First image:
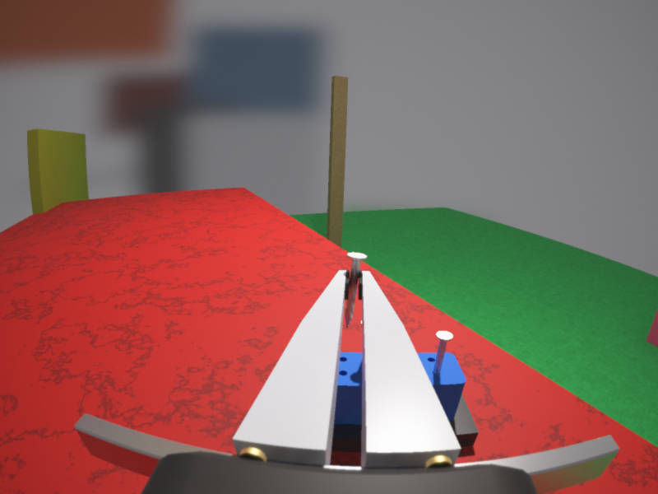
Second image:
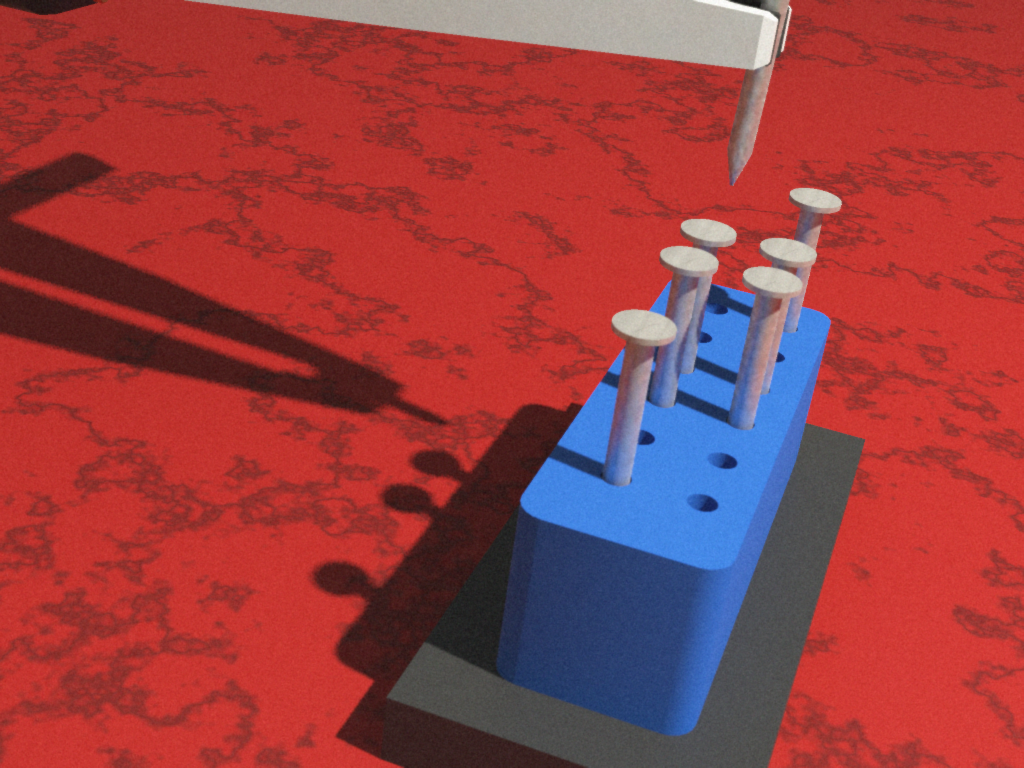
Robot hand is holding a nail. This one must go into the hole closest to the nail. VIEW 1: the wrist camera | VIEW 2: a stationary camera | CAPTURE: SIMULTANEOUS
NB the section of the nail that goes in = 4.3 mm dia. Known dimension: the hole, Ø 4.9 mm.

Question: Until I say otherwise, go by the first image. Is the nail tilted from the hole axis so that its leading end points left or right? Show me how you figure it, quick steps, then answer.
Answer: Leading end at (347, 327)
30 mm back along its center line: (354, 274)
If it were straight, that would be at (350, 274)
The difference has a component of 4.4 px right
At about 2.03 px/mm, that's 4.4 / 2.03 = 2.2 mm
Its rear end leans asin(2.2 / 30) = 4° that way, so its leading end points left
Final answer: Left
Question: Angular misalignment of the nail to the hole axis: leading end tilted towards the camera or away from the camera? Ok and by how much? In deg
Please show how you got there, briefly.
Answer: Leading end at (347, 327)
30 mm back along its center line: (354, 274)
If it were straight, that would be at (350, 274)
The difference has a component of 1.0 px away from the camera
At about 0.74 px/mm, that's 1.0 / 0.74 = 1.4 mm
Its rear end leans asin(1.4 / 30) = 3° that way, so its leading end points towards the camera
Final answer: Towards, 3°
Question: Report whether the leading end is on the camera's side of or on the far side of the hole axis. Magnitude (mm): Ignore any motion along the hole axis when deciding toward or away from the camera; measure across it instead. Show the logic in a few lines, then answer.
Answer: The first image: leading end at (347, 327), hole at (343, 373)
The second image: leading end at (731, 184), hole at (699, 336)
Let g be the gap along the axis, d the offset away from the first image's camera, and s the offset to the right in the first image
s ≈ 0.6 mm
In the first image it looks 23.9 mm out along the axis: 0.79 g + 0.62 d = 23.9
In the second image it looks 0.2 mm across the axis (right is positive): 0.98 d - 0.19 s = 0.2
Solving: g = 30.0 mm, d = 0.3 mm
Final answer: Far side, 0.3 mm
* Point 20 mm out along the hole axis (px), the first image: (344, 344)
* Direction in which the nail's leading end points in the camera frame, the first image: [-0.11, 0.96, 0.24]
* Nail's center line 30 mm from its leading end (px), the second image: (771, 18)
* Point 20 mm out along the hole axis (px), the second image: (719, 236)
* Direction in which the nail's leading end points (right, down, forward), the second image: [-0.13, 0.82, 0.55]
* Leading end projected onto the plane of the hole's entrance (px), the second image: (699, 338)
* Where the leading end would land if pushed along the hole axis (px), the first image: (344, 372)
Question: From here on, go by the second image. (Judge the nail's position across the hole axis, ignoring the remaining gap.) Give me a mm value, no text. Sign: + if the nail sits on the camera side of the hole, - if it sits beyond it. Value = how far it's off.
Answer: 0.6
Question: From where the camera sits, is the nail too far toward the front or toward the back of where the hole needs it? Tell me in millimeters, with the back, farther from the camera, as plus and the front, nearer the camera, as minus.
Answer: -0.6 mm
